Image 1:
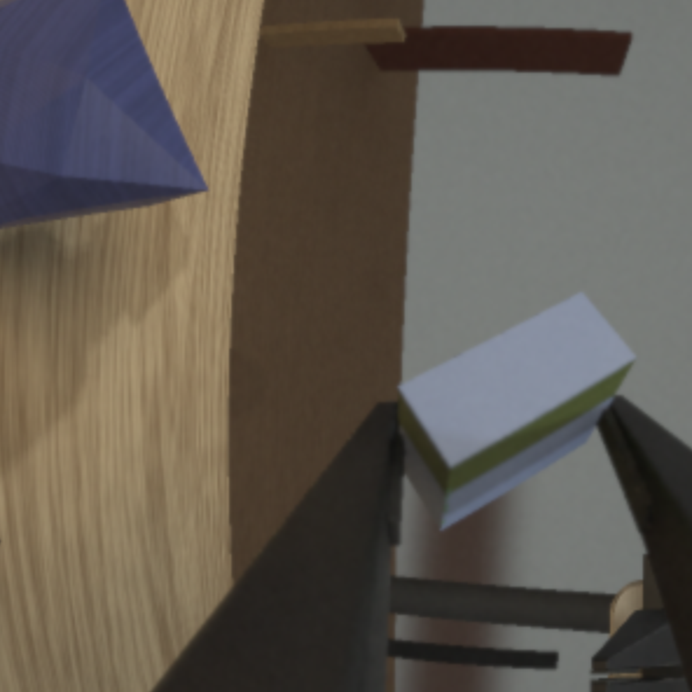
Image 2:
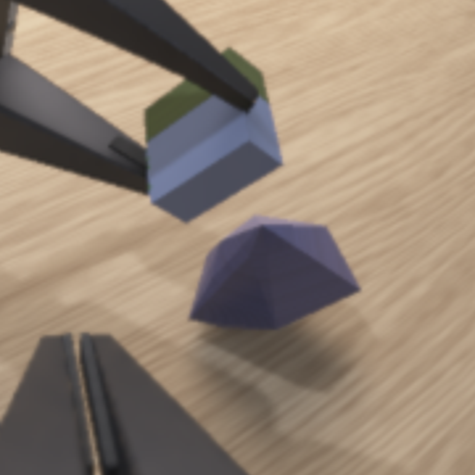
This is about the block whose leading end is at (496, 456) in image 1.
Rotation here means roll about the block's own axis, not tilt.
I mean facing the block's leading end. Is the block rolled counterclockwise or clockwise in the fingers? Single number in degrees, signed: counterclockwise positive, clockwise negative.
-30

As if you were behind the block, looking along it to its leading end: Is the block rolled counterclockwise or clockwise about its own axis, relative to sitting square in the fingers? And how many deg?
Counterclockwise, 30°

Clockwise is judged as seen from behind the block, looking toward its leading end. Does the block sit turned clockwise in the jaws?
No

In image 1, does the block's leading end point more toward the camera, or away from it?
Away

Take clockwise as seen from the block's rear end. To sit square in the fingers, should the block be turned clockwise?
Yes
